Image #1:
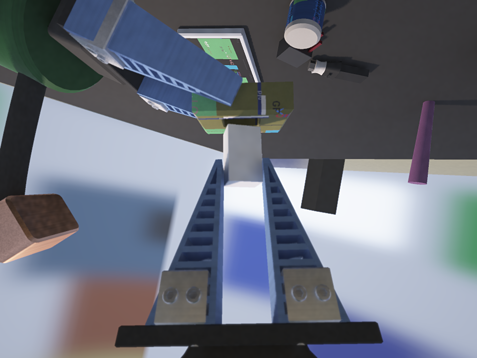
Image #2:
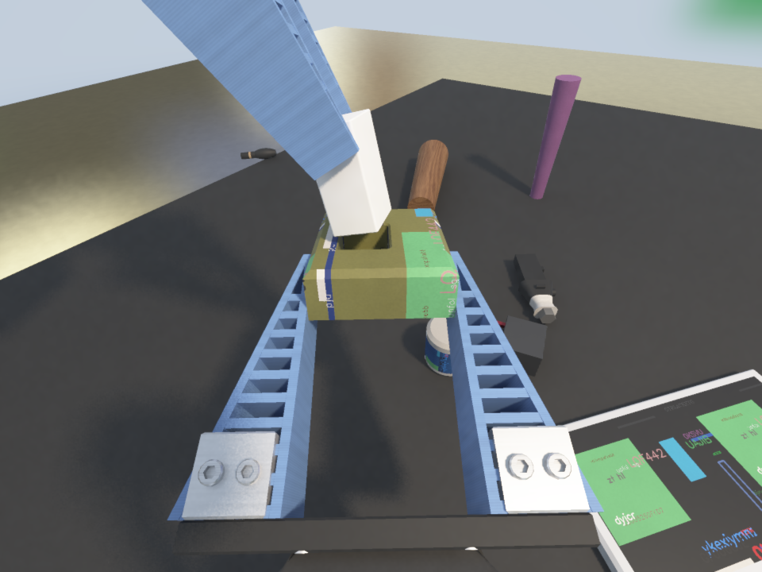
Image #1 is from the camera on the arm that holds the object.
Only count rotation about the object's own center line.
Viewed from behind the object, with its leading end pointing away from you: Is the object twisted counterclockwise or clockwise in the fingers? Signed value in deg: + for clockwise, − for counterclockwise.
15
